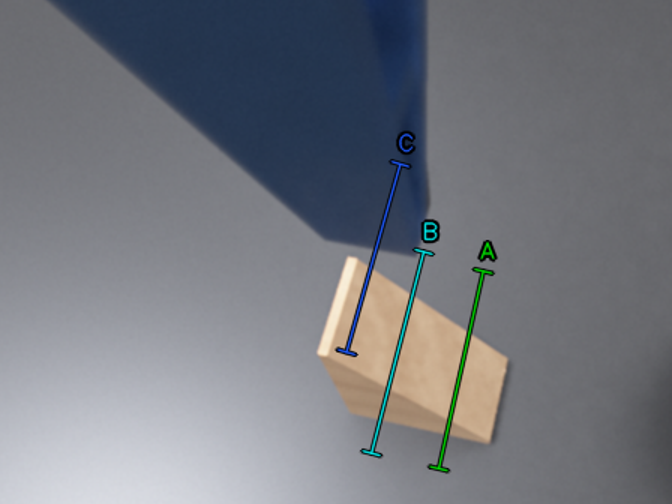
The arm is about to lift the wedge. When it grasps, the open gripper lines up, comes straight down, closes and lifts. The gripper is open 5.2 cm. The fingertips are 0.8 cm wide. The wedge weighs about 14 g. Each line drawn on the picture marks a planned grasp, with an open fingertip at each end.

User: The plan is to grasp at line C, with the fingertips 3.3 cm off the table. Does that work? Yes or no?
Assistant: No
